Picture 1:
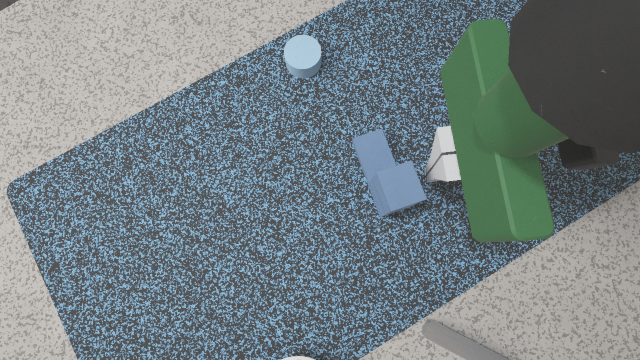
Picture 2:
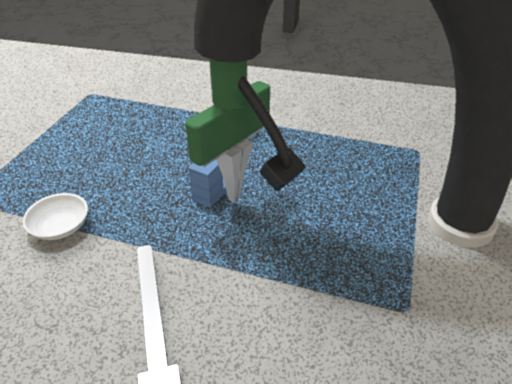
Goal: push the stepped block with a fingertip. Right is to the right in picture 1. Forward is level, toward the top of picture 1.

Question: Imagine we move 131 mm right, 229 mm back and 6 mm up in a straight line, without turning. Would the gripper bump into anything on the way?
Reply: No.
